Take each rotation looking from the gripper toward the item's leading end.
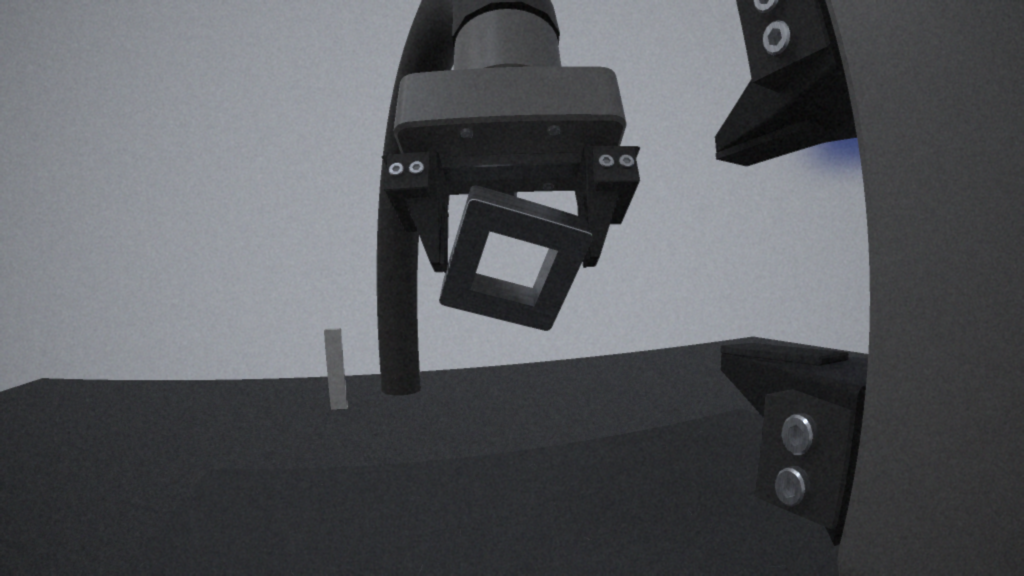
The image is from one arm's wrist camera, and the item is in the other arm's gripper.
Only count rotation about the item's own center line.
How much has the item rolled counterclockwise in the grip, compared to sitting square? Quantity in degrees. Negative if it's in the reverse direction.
19.8
